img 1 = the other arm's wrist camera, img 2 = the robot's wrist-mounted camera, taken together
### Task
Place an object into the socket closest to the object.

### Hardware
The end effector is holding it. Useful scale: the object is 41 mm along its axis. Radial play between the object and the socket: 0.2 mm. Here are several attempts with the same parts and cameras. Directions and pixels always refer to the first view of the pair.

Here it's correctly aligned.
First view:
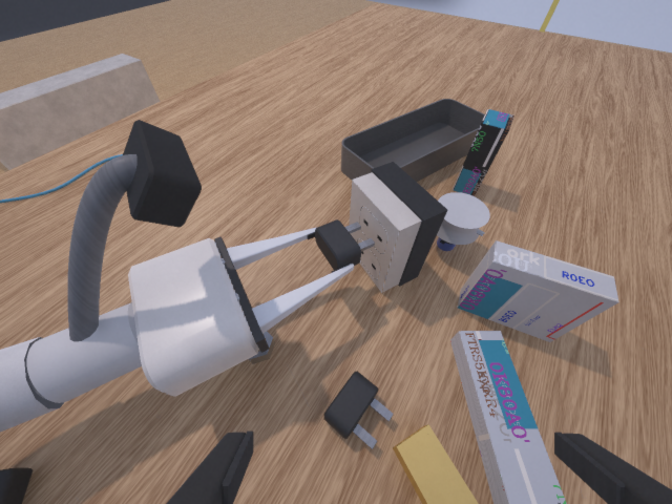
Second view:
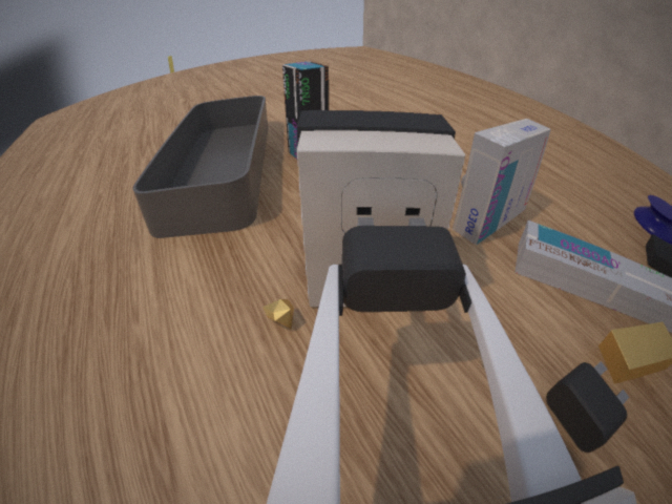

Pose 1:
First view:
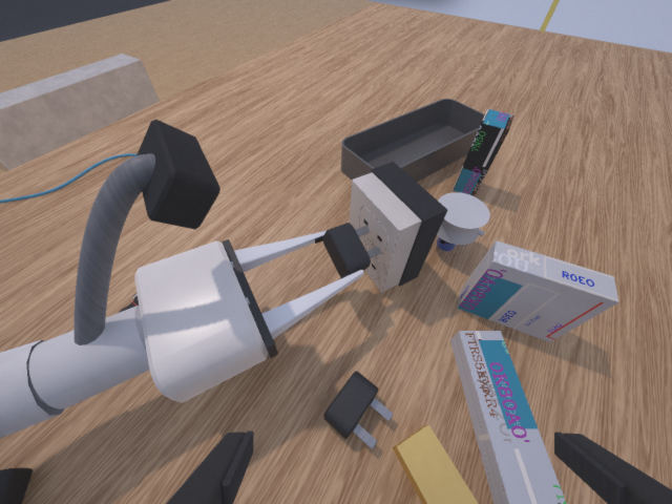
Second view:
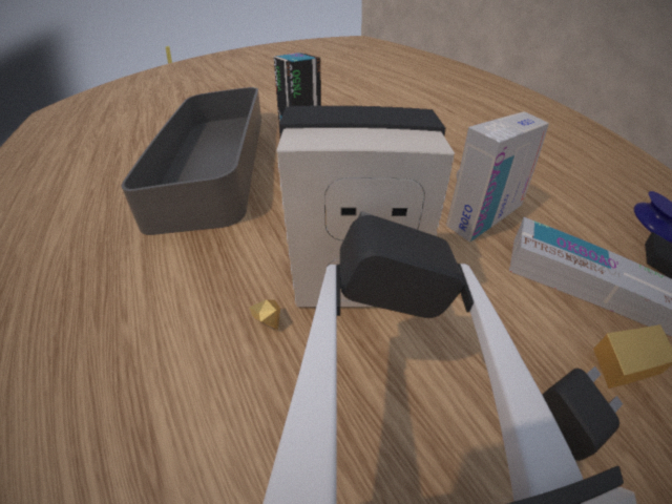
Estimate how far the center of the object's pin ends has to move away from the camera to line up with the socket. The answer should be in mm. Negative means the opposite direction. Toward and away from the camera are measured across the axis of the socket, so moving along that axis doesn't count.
0.0
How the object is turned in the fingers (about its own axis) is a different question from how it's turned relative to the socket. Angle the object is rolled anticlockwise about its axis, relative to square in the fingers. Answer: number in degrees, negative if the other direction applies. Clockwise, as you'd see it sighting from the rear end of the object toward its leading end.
-20
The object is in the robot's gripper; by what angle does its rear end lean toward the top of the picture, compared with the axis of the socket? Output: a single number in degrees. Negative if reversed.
2
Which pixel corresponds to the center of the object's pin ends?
(373, 239)
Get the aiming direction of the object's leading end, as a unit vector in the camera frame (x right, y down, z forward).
[0.86, -0.34, 0.39]

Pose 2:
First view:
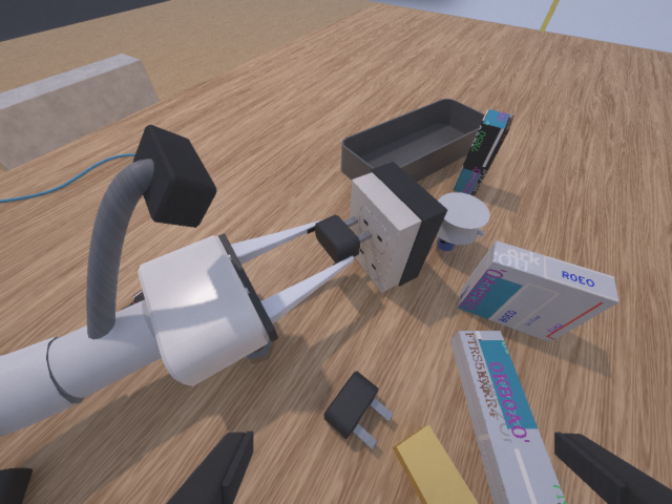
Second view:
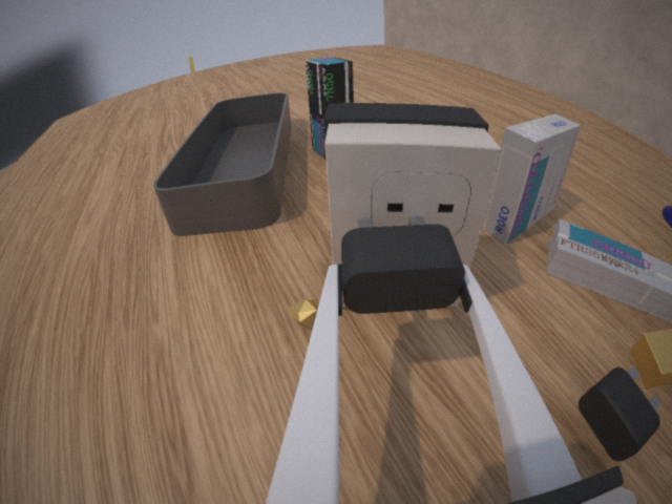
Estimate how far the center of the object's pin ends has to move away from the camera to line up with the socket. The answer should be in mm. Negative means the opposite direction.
-12.3
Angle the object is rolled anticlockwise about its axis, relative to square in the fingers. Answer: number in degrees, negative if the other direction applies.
4
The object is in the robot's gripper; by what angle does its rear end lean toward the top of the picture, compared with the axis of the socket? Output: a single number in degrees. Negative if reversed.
-2
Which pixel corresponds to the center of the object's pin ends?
(363, 226)
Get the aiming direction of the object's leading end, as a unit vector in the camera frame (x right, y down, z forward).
[0.84, -0.42, 0.34]

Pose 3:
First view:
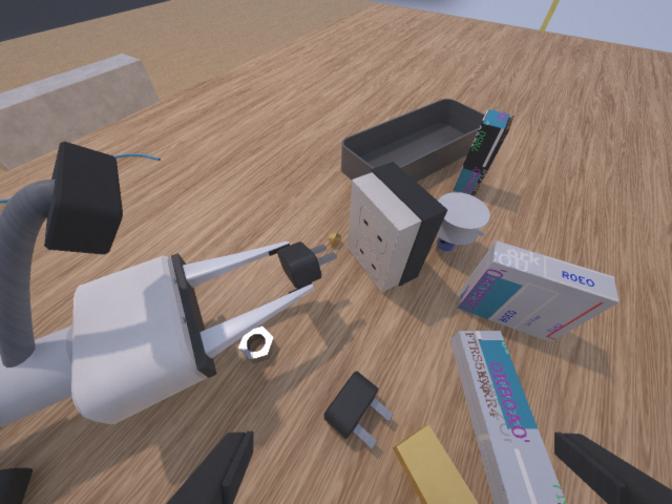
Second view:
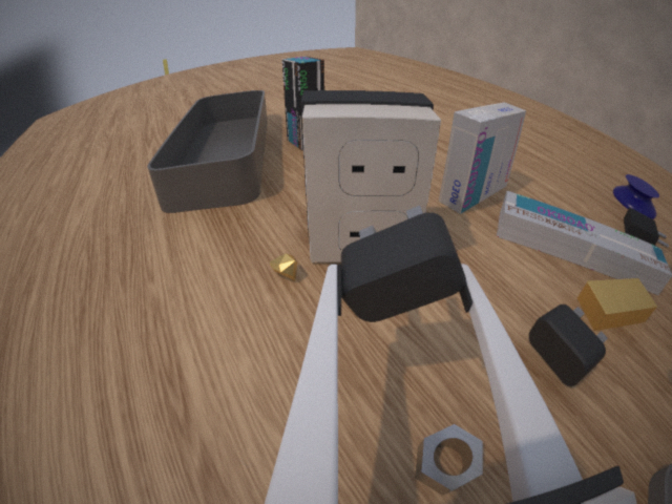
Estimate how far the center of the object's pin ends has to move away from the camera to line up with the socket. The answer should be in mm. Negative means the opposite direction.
-2.1
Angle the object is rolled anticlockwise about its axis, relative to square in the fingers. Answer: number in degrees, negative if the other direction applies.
29
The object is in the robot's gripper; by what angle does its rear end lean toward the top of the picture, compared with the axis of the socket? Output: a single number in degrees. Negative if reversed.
1
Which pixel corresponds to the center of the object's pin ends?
(330, 250)
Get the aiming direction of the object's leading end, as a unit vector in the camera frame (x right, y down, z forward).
[0.88, -0.37, 0.29]

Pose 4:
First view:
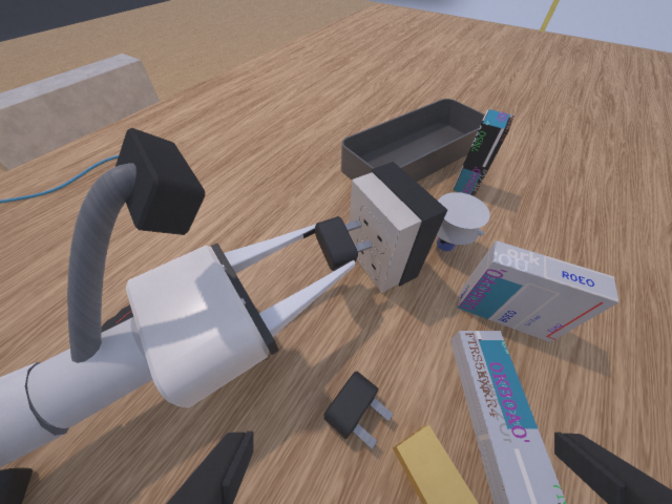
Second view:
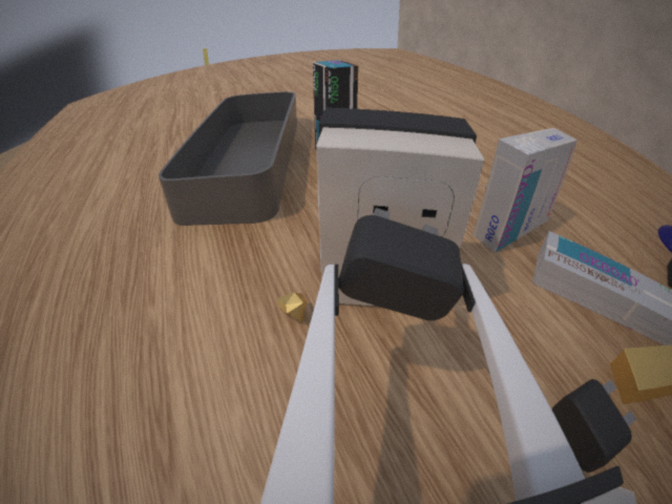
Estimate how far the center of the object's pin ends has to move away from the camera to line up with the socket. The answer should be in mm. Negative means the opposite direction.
-0.1
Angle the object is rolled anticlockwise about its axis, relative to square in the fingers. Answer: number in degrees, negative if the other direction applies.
-13
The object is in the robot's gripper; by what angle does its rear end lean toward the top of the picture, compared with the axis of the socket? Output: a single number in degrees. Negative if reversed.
4
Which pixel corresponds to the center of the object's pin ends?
(365, 233)
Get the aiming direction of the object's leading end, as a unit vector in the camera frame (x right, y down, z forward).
[0.92, -0.32, 0.24]
